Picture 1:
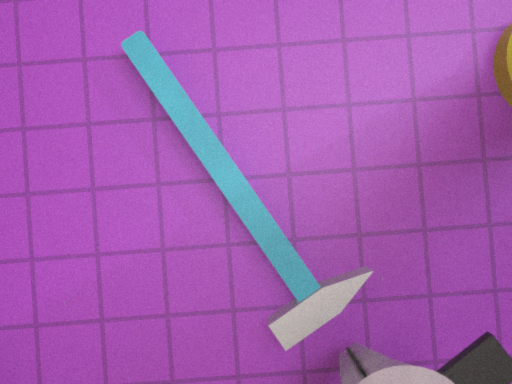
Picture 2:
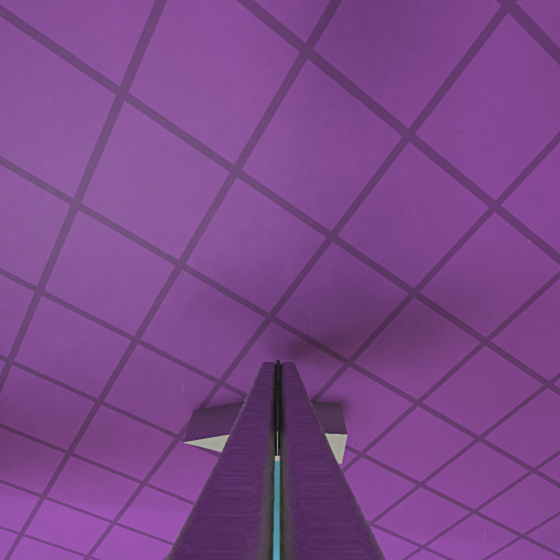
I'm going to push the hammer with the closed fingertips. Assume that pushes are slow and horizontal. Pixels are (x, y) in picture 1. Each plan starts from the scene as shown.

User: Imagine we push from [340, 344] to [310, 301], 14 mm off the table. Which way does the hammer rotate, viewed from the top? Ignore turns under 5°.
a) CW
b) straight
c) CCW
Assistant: b

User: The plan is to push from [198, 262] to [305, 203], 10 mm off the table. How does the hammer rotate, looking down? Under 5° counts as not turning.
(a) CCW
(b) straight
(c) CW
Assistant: c

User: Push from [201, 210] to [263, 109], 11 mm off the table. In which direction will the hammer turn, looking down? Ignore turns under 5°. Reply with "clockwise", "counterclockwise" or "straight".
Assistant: clockwise

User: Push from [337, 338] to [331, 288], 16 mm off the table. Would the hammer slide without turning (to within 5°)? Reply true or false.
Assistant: false

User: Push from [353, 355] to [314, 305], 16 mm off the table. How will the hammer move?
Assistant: It slides along with almost no turn.

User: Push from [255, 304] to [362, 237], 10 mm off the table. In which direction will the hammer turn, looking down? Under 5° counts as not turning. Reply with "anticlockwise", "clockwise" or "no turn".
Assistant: clockwise

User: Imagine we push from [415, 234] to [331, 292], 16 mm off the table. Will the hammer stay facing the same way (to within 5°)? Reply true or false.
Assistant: false
